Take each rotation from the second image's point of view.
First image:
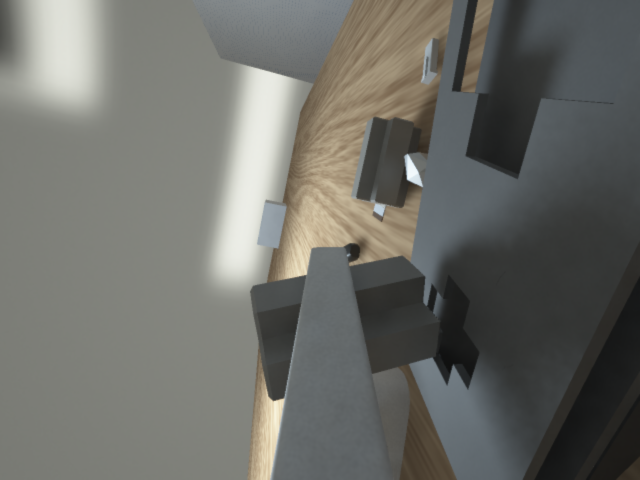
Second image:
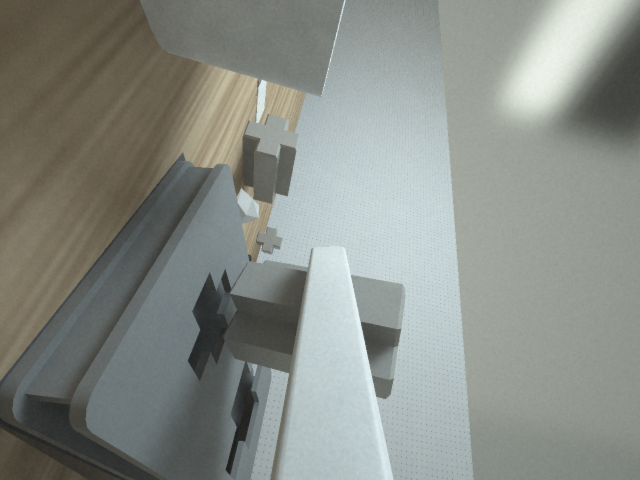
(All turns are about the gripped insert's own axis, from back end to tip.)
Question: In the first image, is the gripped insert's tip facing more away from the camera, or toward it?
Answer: Away
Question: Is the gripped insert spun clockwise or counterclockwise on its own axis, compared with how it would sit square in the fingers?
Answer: Counterclockwise
